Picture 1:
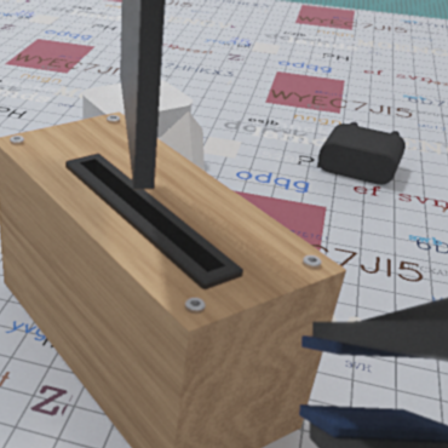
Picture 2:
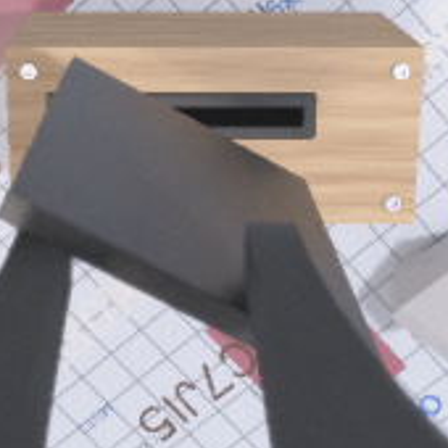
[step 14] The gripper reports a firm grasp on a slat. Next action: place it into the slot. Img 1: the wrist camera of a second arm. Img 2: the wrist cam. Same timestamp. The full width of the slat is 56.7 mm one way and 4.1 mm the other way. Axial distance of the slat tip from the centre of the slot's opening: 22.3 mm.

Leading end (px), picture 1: [134, 125]
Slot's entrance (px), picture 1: [144, 208]
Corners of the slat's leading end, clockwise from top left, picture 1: [119, 76], [135, 76], [154, 189], [133, 190]
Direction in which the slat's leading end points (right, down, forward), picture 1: [-0.02, 0.78, 0.62]
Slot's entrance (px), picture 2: [181, 116]
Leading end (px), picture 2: [186, 125]
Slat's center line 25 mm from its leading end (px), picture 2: [188, 156]
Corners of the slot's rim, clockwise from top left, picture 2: [58, 106], [304, 106], [303, 127], [59, 127]
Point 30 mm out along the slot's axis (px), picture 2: [184, 153]
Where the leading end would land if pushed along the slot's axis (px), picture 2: [183, 101]
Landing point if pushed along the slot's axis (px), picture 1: [130, 211]
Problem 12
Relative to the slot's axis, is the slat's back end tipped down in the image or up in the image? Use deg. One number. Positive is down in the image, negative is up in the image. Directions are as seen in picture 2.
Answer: -1
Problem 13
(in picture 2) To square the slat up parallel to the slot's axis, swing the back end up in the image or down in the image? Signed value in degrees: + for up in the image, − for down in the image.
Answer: -1
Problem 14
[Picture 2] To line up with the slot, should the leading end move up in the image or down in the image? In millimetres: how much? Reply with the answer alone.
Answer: 4 mm down
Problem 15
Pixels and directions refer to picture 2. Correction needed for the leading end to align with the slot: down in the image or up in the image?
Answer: Down
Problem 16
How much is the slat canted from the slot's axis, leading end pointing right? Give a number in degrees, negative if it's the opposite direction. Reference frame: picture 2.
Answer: 0
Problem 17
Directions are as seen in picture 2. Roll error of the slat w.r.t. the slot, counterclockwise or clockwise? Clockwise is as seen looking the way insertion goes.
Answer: Clockwise
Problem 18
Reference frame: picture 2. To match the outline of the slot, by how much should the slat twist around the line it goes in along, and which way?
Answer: Anticlockwise, 29°.
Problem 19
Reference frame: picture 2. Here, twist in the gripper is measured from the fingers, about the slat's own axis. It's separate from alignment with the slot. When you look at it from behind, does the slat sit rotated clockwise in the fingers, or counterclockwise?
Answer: clockwise
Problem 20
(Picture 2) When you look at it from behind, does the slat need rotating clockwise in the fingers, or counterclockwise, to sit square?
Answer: counterclockwise
